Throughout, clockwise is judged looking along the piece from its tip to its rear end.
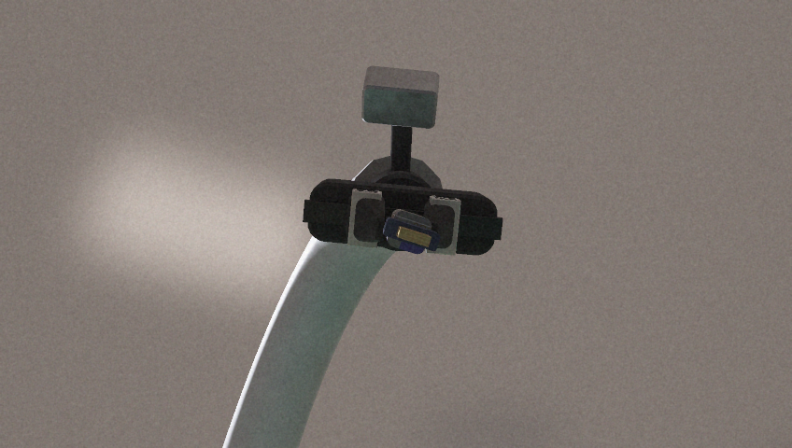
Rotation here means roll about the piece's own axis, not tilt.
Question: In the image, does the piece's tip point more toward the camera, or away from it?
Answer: Toward

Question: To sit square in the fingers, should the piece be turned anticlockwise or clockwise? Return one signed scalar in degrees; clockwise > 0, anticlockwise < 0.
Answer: -13
